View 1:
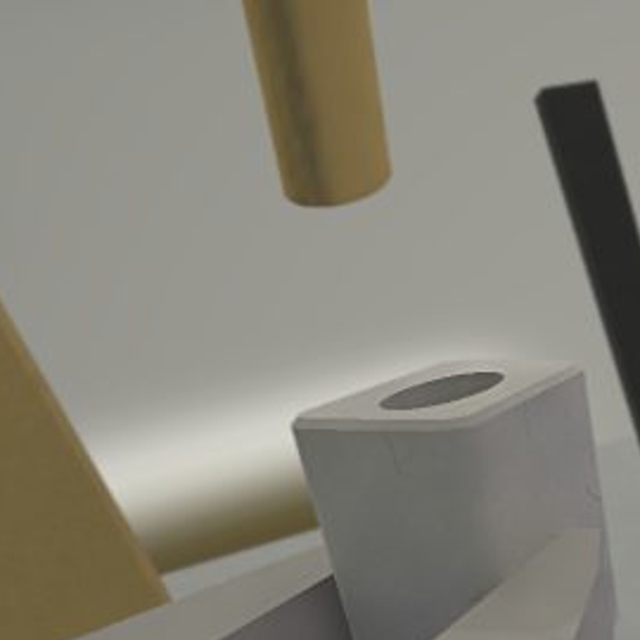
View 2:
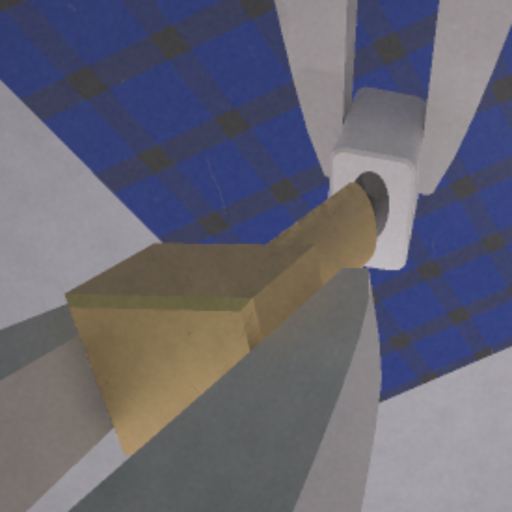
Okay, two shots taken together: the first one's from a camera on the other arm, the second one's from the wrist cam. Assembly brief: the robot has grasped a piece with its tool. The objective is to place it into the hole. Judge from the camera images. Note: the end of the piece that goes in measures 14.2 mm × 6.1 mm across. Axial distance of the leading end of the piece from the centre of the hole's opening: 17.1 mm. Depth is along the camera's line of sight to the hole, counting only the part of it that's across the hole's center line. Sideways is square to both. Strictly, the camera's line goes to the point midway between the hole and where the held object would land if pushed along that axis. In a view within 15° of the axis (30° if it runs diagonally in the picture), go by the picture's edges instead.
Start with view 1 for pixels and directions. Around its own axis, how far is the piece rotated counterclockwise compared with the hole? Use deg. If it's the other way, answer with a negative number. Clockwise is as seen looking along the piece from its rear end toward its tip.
+14.9

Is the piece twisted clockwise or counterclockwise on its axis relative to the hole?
Counterclockwise

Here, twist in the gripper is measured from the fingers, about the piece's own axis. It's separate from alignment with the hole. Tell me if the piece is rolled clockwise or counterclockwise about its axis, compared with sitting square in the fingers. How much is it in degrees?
0.0 degrees

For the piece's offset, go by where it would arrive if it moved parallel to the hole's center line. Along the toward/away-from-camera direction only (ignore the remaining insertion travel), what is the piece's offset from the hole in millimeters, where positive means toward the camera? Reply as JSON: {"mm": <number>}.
{"mm": 6.1}

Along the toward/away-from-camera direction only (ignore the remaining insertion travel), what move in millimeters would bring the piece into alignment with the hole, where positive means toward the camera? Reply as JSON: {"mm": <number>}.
{"mm": -6.1}

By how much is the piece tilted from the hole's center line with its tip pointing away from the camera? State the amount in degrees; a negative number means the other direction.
+16.2

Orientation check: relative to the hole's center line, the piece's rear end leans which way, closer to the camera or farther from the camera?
Closer

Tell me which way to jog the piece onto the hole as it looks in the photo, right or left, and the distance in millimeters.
Right, 4.3 millimeters

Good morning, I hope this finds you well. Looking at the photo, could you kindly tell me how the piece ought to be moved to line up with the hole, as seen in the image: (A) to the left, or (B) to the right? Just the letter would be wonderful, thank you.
B

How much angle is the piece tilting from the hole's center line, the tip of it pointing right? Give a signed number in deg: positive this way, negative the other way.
-3.7

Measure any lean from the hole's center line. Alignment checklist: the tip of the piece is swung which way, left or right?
left

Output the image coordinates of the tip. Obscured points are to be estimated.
(340, 179)

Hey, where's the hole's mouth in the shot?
(445, 389)

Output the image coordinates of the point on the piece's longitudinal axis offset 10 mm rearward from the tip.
(312, 20)

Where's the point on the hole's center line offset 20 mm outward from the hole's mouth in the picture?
(392, 138)

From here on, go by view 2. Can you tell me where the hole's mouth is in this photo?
(368, 207)

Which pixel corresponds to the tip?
(358, 223)

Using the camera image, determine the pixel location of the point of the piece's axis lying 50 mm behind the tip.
(194, 372)

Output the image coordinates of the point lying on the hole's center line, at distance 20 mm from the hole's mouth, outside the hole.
(351, 267)

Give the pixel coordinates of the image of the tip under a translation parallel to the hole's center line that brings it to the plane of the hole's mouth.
(373, 174)

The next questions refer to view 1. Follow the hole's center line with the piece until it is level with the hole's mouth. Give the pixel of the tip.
(395, 408)

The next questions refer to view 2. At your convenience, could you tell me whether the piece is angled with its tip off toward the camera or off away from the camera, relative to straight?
Away

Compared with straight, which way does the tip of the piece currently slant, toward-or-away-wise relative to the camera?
Away from the camera

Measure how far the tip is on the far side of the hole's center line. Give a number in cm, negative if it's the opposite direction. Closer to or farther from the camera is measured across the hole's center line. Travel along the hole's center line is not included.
-0.73
